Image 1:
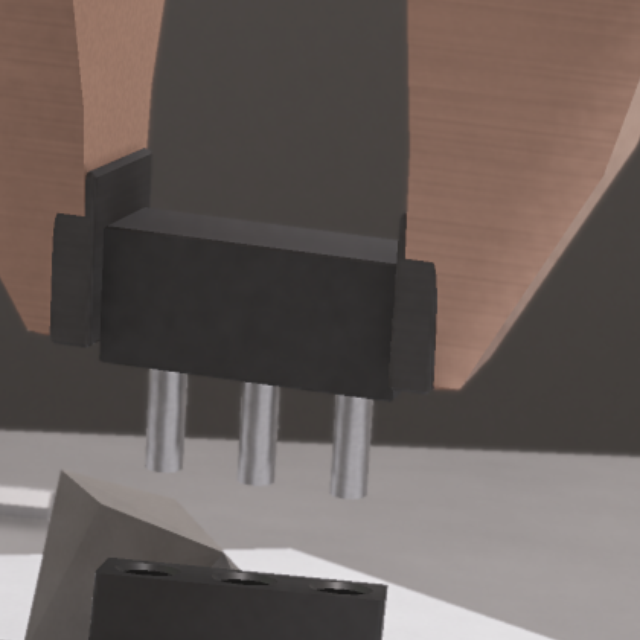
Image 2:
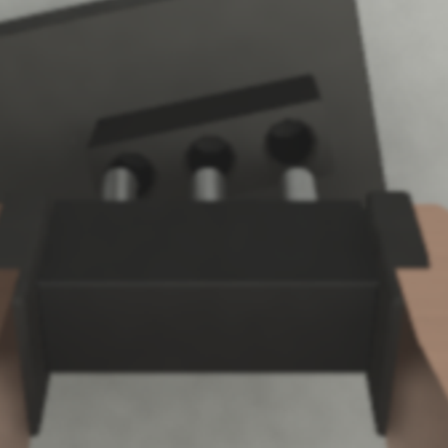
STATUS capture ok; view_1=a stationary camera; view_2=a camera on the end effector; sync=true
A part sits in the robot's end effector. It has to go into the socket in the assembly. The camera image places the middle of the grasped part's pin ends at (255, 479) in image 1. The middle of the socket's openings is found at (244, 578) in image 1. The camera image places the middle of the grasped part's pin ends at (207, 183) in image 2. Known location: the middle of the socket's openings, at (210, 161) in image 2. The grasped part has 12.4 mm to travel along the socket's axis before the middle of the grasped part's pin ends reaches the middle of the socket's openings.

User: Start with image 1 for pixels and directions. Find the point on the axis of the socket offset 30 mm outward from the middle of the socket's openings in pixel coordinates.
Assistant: (269, 341)
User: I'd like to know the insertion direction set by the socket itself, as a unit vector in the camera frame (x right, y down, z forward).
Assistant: [-0.11, 0.99, 0.07]
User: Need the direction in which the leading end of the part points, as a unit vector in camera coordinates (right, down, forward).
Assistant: [-0.10, 0.96, 0.26]
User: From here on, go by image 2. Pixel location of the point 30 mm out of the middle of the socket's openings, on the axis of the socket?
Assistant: (208, 243)
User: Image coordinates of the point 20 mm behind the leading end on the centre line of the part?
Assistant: (207, 269)
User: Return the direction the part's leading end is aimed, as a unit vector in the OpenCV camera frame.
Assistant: [0.00, -0.56, 0.83]
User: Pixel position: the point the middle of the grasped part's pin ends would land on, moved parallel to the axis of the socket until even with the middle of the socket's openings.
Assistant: (208, 154)
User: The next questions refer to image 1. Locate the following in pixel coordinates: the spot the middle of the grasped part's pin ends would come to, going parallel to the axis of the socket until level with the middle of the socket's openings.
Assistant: (246, 577)
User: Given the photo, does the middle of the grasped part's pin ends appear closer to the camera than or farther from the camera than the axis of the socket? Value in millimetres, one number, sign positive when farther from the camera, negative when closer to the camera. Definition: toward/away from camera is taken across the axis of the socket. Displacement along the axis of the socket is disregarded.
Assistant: 1
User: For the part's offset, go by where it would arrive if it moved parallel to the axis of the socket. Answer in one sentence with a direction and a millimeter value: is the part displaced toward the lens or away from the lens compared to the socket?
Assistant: It is displaced 1 mm away from the lens.
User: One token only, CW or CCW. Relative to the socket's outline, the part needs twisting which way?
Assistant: CCW
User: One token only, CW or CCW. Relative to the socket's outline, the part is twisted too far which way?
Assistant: CW
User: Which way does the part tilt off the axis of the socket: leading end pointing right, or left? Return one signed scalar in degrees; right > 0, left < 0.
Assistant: 3
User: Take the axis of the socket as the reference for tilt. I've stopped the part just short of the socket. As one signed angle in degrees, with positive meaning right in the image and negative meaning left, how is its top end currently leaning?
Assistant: -3°
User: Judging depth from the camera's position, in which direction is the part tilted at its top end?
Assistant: Toward the camera's position
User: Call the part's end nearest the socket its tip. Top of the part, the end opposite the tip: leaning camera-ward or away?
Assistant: Camera-ward
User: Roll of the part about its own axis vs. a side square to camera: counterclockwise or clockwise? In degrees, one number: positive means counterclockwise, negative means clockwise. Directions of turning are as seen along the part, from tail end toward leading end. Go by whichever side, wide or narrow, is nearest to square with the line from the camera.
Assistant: -18
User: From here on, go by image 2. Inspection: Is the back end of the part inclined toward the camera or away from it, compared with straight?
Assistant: The back end is inclined 11° away from the camera.
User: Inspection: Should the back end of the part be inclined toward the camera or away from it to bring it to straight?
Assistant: The back end should be inclined 11° toward the camera.
